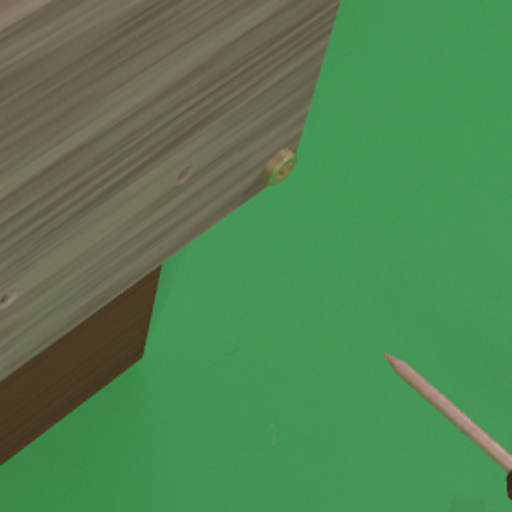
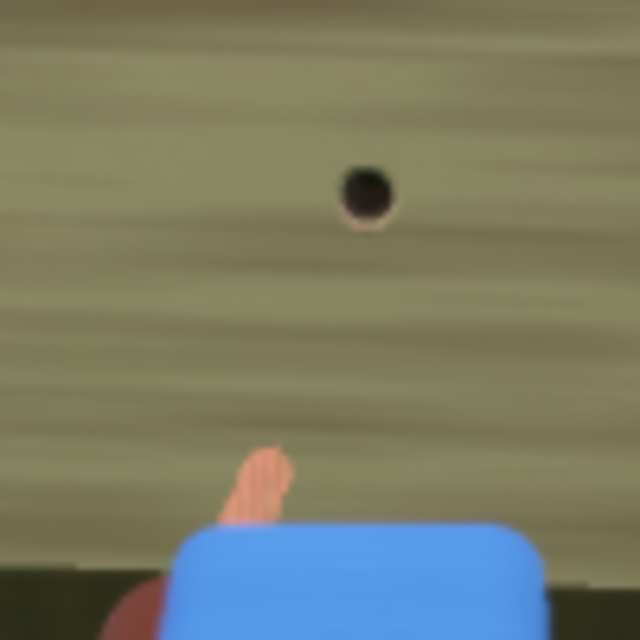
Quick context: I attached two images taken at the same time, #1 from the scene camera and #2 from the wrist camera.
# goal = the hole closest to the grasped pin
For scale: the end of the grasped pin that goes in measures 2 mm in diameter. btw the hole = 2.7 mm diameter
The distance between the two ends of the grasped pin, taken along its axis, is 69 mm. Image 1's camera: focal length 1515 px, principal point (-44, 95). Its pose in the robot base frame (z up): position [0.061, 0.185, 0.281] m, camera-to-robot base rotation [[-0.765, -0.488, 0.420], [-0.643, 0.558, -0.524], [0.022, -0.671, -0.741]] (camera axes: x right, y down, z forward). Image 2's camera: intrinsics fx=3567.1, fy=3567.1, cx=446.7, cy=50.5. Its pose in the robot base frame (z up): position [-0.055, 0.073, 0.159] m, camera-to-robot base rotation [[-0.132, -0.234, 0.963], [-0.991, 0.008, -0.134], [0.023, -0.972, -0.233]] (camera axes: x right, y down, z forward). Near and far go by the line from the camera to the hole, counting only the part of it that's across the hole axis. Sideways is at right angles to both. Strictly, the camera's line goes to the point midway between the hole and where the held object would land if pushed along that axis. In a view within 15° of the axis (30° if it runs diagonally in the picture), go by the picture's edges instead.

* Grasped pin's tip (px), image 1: (384, 353)
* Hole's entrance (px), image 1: (184, 175)
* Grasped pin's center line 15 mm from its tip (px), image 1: (472, 431)
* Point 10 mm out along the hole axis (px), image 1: (234, 217)
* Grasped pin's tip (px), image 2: (276, 449)
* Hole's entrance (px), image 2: (367, 198)
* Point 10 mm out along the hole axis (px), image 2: (354, 253)
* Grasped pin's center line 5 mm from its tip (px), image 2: (260, 488)
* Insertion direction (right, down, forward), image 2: [0.04, -0.23, 0.97]
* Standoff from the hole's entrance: 38.7 mm
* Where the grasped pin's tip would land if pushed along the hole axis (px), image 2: (341, 196)
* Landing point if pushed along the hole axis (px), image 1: (178, 179)

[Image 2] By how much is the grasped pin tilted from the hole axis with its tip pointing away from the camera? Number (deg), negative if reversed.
1

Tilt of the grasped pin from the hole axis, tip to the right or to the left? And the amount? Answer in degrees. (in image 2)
3 degrees right

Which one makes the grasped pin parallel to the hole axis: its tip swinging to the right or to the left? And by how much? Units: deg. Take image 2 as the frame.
3 degrees left

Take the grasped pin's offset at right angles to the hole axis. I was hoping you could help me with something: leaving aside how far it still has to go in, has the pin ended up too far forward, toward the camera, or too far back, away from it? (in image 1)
forward

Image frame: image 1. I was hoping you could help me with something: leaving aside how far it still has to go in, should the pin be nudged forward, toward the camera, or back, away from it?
back
